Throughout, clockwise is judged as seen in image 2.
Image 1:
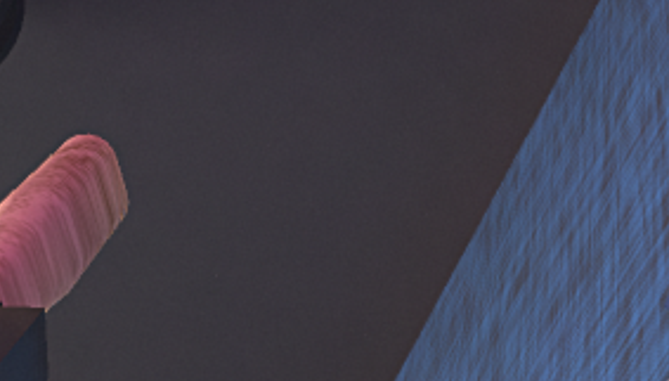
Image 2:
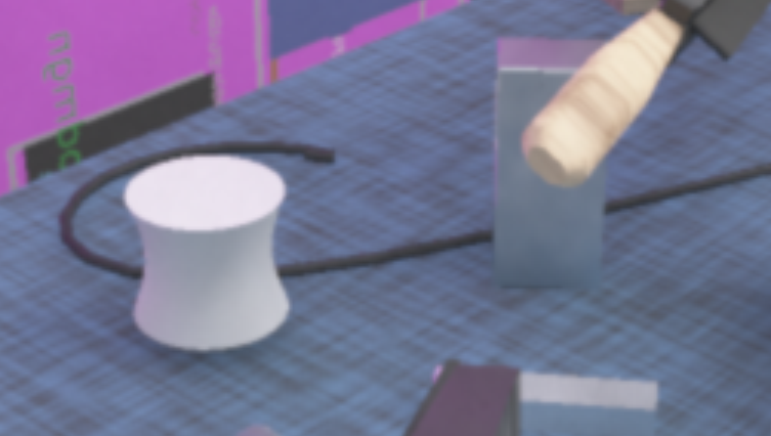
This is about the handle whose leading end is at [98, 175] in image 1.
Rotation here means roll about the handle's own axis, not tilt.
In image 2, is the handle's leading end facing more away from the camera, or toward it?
toward

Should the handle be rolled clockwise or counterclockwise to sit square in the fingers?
counterclockwise
